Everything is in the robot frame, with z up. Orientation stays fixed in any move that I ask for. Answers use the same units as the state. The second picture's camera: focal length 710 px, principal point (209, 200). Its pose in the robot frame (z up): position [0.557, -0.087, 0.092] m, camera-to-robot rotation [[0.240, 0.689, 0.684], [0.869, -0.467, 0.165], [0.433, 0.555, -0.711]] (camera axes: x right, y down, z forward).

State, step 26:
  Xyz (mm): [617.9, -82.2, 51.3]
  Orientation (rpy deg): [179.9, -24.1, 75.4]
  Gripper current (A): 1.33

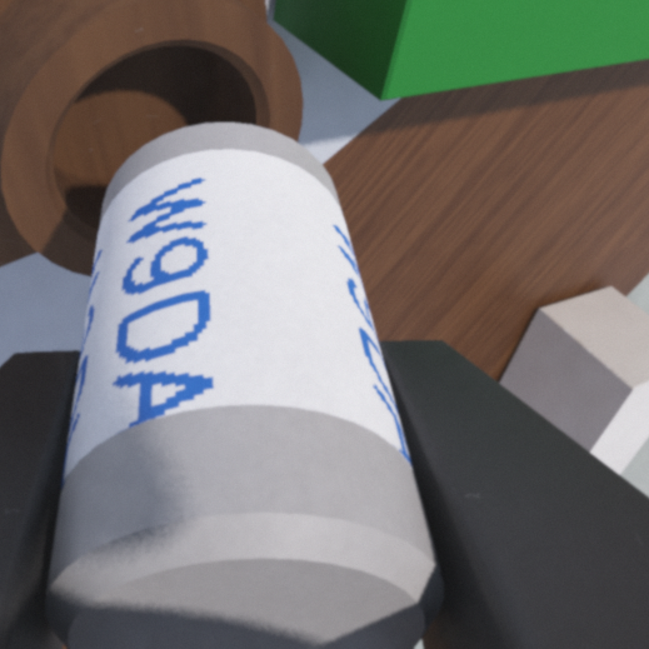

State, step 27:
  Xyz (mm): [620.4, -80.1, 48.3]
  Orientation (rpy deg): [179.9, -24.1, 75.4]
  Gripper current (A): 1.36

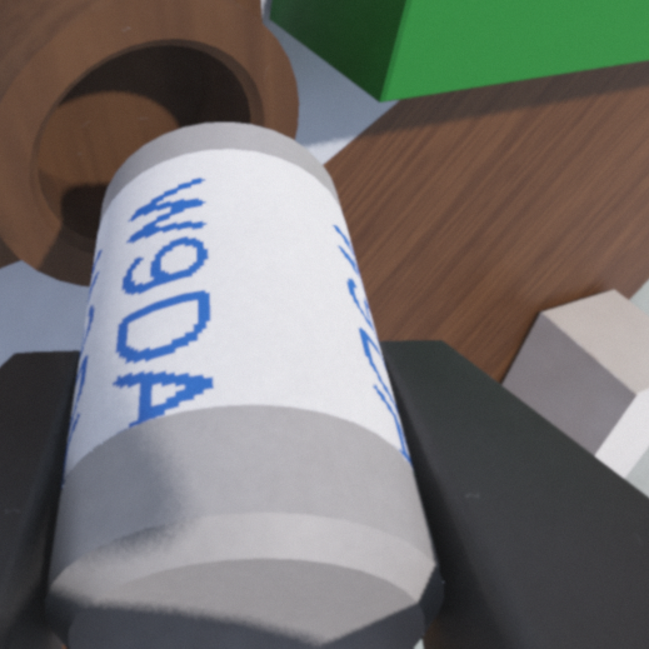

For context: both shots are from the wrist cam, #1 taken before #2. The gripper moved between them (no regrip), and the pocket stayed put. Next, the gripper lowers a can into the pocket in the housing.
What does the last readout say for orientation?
[179.9, -24.1, 75.4]

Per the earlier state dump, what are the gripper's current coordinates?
[620.4, -80.1, 48.3]
